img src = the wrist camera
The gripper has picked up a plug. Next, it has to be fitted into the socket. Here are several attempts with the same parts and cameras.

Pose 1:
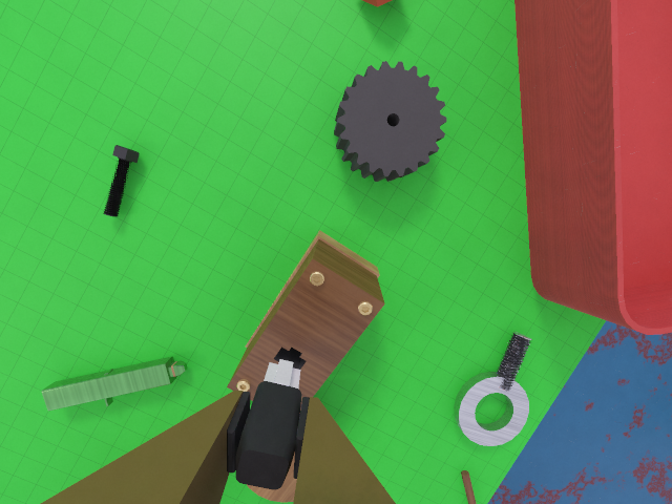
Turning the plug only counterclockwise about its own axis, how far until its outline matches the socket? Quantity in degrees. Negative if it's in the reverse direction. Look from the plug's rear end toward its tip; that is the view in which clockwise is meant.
-17.2

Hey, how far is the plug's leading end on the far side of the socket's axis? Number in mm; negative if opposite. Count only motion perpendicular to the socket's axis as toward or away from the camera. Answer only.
-3.7

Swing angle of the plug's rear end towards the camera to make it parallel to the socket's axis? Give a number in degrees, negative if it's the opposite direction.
-7.8

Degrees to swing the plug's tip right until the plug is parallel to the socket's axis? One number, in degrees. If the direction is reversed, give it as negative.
+2.1

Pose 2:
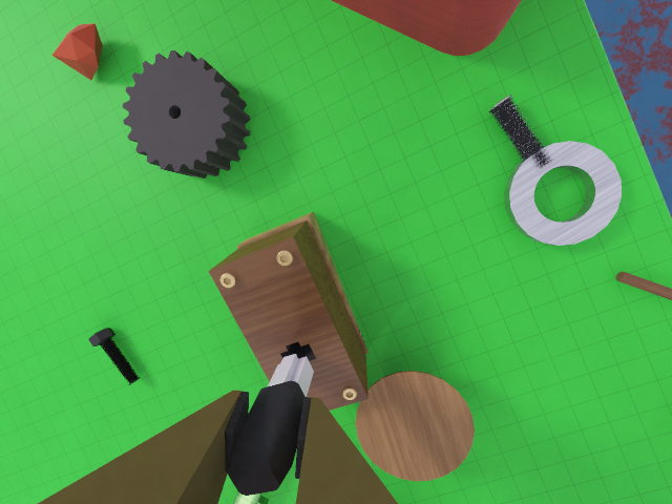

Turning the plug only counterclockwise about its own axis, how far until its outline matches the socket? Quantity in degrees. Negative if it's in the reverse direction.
+0.7

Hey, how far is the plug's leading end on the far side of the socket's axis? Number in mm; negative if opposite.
+2.2

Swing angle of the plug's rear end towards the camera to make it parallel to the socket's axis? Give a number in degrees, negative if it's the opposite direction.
+1.4

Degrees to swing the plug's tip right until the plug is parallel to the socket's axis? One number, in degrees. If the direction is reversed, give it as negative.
-3.4

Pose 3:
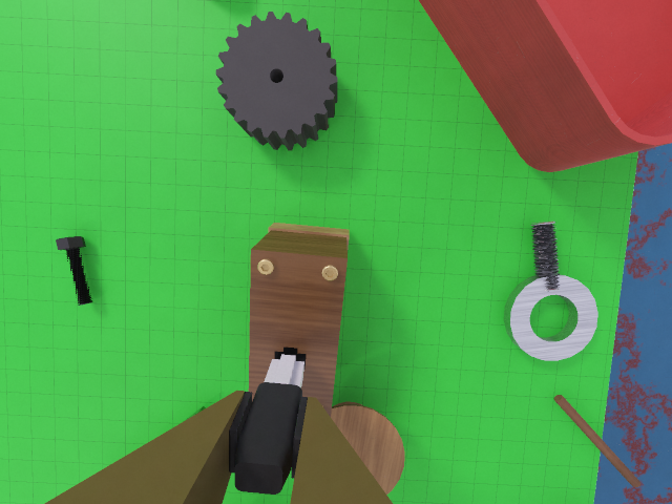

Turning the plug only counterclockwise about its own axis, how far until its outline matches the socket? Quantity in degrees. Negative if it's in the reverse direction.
0.0

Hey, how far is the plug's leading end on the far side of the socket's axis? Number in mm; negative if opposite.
0.0

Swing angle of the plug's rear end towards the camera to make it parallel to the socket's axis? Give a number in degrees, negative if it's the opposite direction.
0.0

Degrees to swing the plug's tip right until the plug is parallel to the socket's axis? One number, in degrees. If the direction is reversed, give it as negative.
0.0

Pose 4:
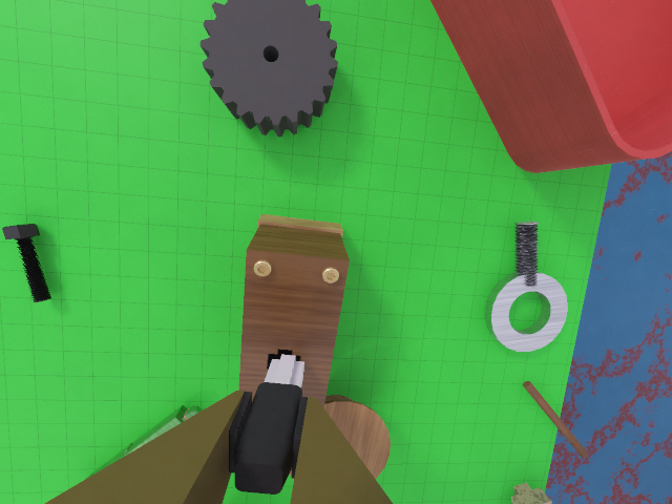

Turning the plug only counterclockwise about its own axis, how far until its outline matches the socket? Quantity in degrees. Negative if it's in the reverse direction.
-3.1

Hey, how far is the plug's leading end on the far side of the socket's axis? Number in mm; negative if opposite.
+1.4

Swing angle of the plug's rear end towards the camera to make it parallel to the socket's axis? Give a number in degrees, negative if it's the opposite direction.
-3.3

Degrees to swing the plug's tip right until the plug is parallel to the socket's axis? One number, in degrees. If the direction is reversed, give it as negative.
-6.6

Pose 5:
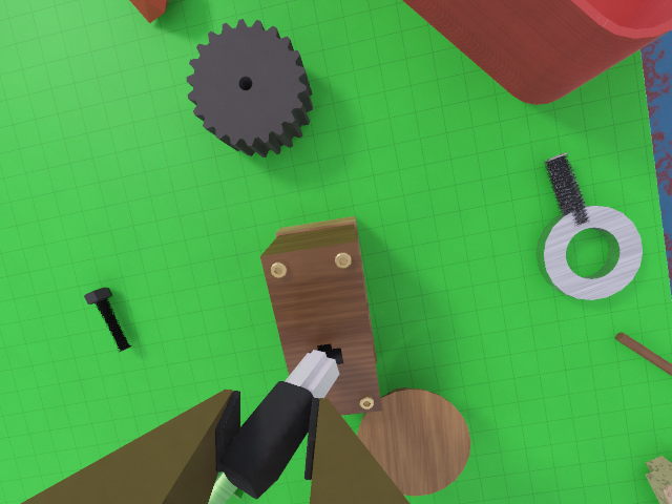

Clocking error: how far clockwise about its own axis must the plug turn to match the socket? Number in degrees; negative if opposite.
+1.9

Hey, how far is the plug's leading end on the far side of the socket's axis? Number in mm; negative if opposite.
-2.2

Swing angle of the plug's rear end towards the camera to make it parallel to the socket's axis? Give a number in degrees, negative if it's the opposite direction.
+17.2

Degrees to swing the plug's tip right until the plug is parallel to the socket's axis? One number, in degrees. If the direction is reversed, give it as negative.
-26.9
